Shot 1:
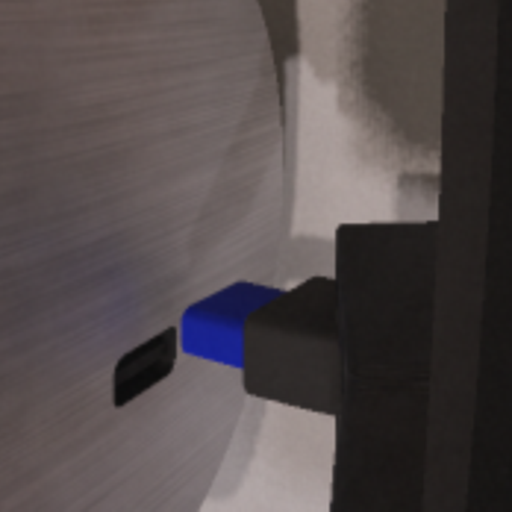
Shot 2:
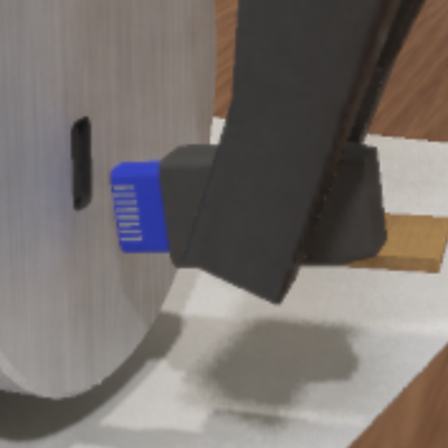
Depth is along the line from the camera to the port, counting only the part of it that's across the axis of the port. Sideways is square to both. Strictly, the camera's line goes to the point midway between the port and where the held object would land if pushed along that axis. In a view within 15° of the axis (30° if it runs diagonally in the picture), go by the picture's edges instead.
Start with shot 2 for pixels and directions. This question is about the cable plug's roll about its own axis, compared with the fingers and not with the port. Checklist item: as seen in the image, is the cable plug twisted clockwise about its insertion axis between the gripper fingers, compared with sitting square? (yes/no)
Yes
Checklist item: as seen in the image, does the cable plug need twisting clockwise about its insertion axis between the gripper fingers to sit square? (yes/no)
No
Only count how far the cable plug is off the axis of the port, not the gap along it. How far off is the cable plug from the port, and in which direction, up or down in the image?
6 mm down
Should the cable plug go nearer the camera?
Yes
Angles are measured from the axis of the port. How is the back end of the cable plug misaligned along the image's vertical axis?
Tilted up
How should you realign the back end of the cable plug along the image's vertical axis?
Tilt it down
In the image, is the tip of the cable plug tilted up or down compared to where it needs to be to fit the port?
down
